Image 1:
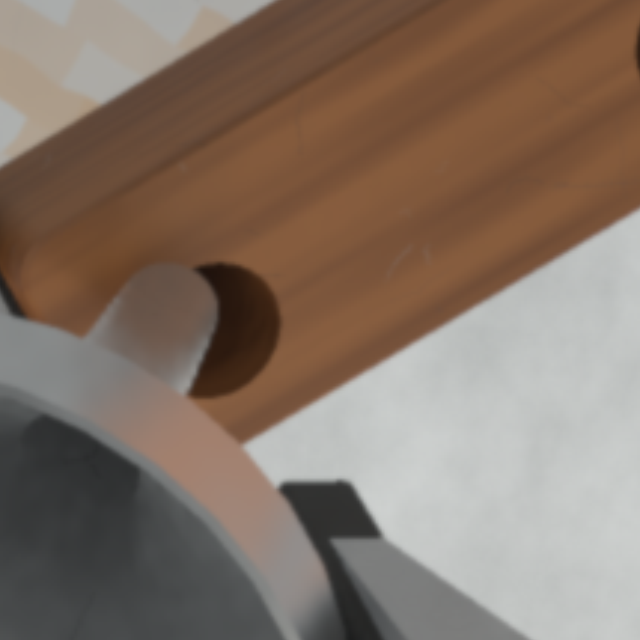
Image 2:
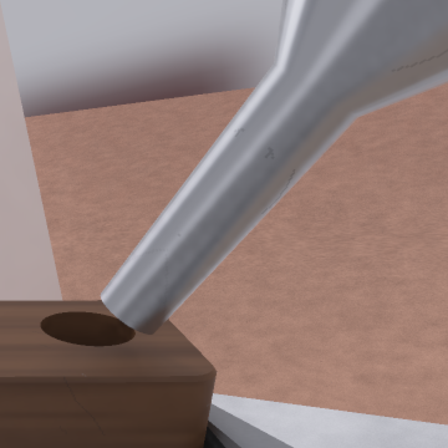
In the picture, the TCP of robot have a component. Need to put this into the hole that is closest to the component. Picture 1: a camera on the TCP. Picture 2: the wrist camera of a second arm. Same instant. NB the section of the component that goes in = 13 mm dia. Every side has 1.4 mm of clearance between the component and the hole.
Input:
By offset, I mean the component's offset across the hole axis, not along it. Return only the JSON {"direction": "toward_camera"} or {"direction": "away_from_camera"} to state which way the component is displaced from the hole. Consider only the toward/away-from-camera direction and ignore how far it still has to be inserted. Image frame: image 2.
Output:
{"direction": "toward_camera"}

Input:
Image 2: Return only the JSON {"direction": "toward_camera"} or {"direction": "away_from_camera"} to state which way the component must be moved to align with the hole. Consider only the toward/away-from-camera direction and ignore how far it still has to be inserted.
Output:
{"direction": "away_from_camera"}

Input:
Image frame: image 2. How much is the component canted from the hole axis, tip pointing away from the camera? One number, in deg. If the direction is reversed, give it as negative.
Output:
2

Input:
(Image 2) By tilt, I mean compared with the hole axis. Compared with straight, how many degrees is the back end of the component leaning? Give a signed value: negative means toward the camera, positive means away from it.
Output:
-2°

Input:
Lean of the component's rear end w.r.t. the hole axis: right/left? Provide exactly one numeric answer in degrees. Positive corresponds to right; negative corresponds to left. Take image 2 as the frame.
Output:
30
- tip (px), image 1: [168, 309]
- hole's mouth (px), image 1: [212, 331]
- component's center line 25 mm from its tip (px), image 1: [114, 400]
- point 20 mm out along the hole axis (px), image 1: [280, 391]
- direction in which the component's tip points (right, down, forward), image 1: [0.35, -0.40, 0.84]
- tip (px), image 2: [127, 312]
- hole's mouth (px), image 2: [87, 328]
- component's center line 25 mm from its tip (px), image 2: [236, 183]
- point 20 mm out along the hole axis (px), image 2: [99, 214]
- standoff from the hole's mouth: 5.8 mm
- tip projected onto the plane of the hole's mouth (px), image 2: [123, 345]
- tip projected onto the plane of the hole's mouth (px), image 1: [151, 293]

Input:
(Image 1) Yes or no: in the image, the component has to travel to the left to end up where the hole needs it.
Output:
No

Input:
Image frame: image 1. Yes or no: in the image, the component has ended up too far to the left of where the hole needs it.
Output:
Yes
